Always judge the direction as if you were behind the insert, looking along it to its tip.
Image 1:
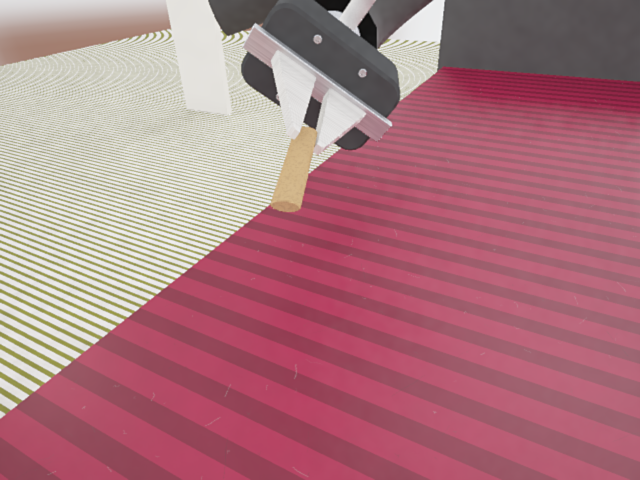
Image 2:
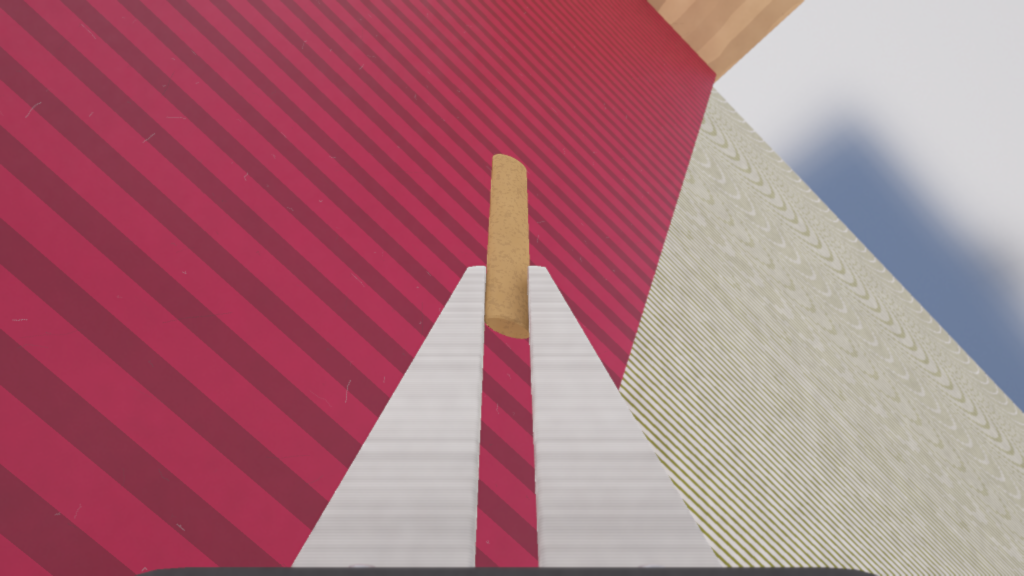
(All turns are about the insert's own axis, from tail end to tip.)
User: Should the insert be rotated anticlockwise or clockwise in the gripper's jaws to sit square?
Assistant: Anticlockwise
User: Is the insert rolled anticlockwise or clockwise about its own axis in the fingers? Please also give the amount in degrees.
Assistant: Clockwise, 30°
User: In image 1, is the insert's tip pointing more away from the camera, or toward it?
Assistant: Toward
